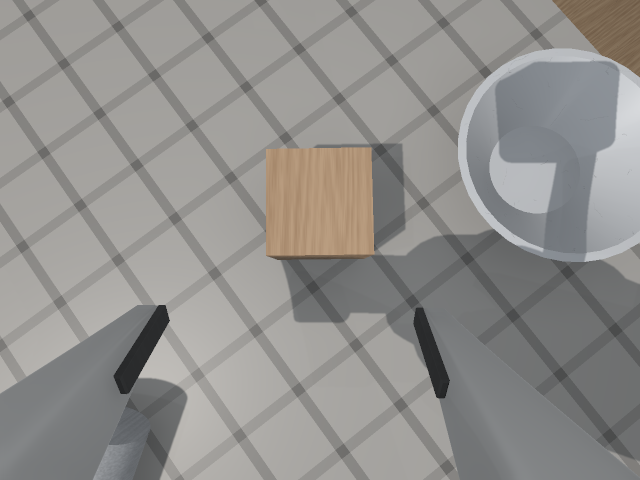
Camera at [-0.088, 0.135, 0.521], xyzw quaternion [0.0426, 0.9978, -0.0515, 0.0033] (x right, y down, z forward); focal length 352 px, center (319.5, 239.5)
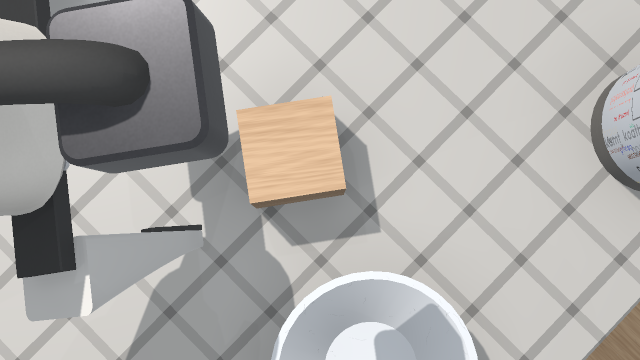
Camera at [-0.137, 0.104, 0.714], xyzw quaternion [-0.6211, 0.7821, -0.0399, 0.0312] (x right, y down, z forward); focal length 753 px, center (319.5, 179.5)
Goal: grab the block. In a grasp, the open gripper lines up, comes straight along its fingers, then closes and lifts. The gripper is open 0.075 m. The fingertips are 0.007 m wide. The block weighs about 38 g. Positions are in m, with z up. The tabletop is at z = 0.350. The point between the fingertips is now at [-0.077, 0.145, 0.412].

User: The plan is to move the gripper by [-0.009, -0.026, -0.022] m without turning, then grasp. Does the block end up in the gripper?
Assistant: No.

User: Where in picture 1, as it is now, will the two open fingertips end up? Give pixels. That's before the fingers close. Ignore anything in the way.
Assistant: [216, 233] and [416, 234]

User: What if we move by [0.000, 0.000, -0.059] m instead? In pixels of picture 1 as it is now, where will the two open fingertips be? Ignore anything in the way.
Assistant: [223, 299] and [382, 301]

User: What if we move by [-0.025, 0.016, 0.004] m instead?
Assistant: [249, 362] and [508, 365]

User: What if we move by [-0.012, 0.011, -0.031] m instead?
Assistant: [236, 330] and [428, 332]
